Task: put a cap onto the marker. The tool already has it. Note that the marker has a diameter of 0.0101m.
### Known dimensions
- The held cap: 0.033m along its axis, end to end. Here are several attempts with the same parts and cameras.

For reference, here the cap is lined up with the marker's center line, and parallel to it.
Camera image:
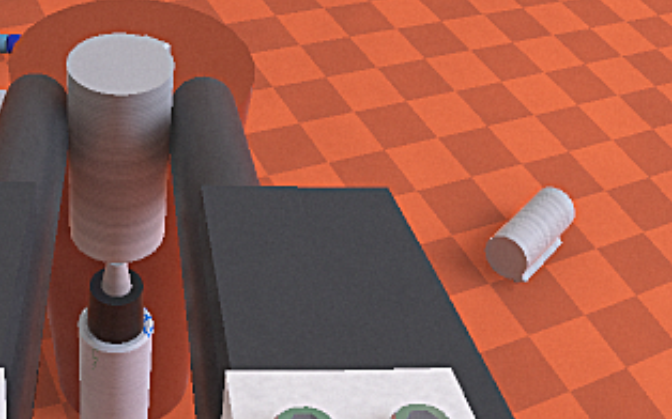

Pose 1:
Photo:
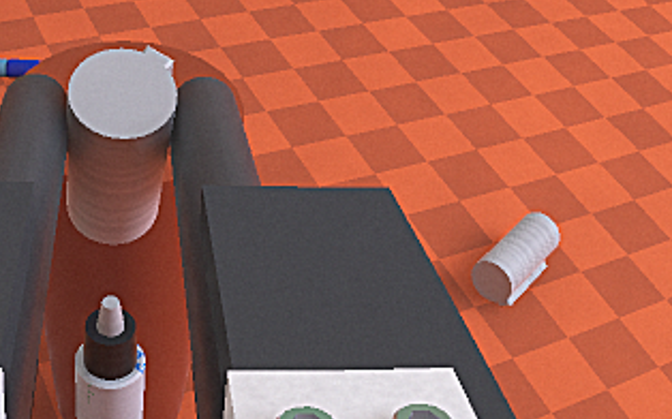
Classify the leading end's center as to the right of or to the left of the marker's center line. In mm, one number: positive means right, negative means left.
0.1

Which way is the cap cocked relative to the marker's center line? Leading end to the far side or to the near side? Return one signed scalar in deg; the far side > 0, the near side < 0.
19

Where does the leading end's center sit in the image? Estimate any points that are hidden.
(112, 204)

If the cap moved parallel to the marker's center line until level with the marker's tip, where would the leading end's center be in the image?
(111, 282)

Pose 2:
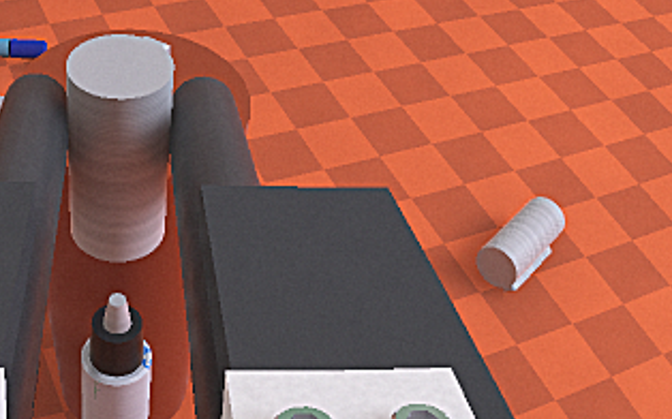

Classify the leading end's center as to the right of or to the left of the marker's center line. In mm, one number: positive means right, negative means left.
-0.2

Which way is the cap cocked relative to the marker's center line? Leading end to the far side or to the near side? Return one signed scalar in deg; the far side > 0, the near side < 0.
0

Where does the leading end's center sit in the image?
(117, 228)

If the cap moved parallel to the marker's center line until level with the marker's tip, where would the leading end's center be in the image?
(116, 299)

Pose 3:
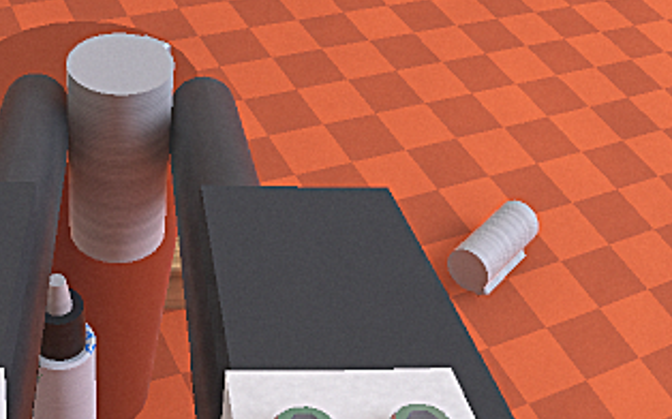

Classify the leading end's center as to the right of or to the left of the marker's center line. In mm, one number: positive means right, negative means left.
10.1

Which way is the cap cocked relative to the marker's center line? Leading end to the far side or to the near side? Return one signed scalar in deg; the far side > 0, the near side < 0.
0

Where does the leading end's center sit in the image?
(117, 230)

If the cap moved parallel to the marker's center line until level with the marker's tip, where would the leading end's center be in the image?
(116, 289)

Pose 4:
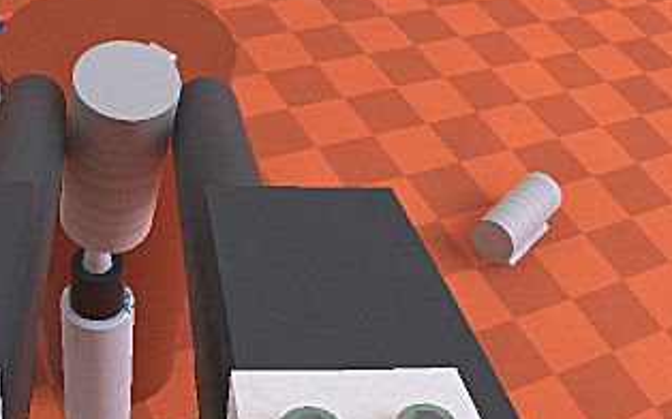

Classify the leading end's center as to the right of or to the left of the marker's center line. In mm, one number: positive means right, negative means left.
1.4

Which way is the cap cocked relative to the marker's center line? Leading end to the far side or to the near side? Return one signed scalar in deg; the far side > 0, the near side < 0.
10

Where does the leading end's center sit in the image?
(105, 216)

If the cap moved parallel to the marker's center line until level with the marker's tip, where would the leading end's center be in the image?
(105, 241)

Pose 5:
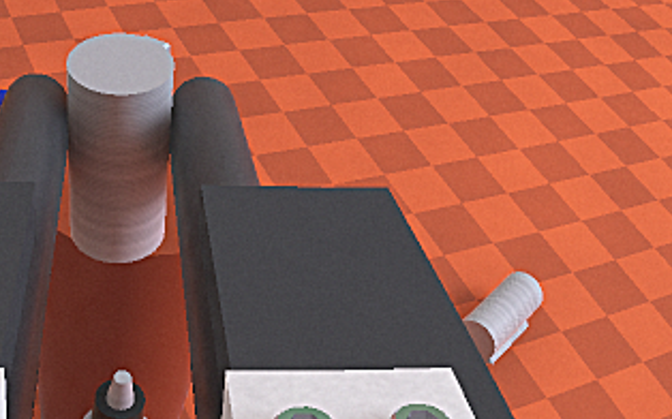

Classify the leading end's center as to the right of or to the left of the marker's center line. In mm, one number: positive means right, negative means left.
-3.7

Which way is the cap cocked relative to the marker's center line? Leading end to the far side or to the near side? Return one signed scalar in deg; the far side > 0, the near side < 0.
1

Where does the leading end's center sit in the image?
(117, 230)

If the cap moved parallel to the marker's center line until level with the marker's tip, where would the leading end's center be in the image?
(105, 343)
